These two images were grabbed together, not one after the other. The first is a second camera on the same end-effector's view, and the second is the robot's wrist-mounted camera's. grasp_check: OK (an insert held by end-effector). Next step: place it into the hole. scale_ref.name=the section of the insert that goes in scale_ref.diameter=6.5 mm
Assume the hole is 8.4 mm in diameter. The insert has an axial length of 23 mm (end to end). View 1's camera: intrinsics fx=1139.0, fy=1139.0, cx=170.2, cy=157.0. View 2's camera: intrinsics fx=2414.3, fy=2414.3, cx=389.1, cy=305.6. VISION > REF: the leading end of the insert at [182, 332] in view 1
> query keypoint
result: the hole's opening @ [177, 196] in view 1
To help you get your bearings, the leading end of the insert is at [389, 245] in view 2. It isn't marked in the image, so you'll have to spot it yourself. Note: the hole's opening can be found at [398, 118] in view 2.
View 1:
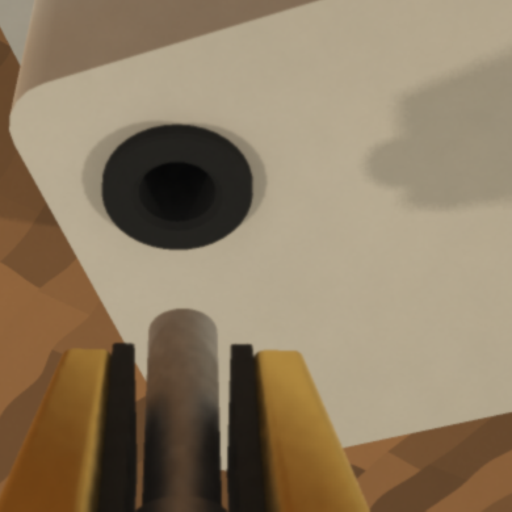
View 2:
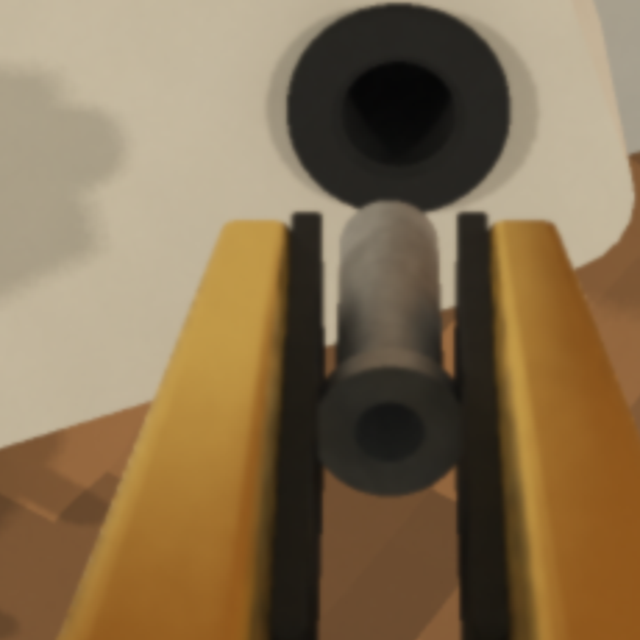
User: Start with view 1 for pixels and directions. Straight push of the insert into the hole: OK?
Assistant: Not yet. Shift the insert 0.7 mm left. Then slide it straight in.
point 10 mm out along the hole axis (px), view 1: [176, 260]
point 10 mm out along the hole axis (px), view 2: [399, 178]
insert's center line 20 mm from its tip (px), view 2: [389, 403]
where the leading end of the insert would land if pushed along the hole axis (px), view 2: [389, 118]
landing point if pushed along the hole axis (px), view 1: [183, 196]
